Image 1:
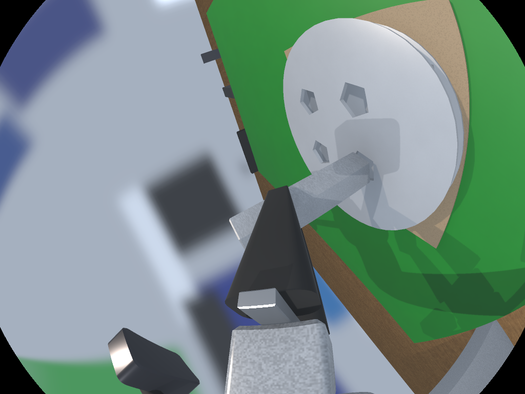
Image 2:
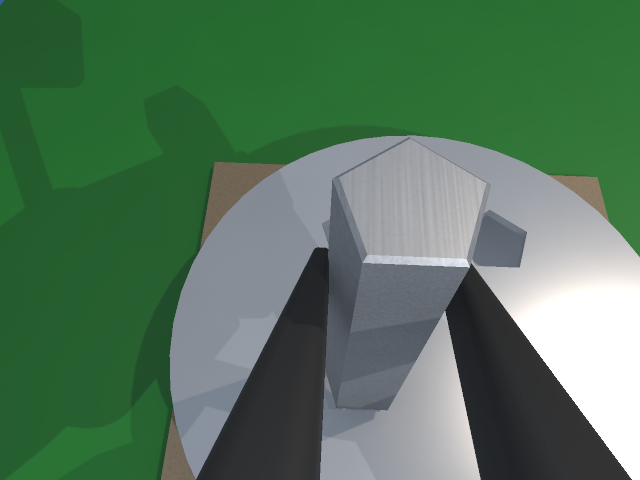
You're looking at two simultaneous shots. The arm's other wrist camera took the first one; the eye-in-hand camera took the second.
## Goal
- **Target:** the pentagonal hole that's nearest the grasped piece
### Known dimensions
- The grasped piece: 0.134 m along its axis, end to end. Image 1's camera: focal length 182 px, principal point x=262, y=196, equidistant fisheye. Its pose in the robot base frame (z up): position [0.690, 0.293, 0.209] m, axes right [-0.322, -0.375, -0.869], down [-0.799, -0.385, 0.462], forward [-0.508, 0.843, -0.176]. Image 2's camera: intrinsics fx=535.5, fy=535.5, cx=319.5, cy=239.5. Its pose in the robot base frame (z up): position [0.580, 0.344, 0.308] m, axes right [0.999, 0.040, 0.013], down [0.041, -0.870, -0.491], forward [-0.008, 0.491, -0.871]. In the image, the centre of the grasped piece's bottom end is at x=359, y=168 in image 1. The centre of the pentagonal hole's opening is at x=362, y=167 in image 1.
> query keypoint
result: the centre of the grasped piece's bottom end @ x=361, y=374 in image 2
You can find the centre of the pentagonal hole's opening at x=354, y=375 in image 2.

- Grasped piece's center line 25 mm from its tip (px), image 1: x=342, y=178
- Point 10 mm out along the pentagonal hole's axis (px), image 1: x=356, y=170
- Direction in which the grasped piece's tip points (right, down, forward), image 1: [0.87, -0.46, 0.18]
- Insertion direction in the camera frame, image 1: [0.87, -0.46, 0.18]
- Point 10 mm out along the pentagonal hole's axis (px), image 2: x=356, y=369
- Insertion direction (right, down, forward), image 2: [-0.01, 0.49, 0.87]
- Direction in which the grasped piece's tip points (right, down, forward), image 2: [-0.01, 0.49, 0.87]
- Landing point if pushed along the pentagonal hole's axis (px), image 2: x=360, y=379
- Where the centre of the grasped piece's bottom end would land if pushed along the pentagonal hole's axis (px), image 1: x=363, y=165

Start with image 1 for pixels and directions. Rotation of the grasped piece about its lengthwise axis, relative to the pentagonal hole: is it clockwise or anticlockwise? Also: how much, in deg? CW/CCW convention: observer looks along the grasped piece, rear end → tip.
0°

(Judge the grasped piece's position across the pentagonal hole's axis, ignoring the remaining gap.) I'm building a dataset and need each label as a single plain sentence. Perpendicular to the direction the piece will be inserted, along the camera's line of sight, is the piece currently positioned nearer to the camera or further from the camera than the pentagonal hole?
It is positioned nearer to the camera.

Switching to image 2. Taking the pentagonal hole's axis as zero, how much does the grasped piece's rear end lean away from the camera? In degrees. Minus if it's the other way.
0
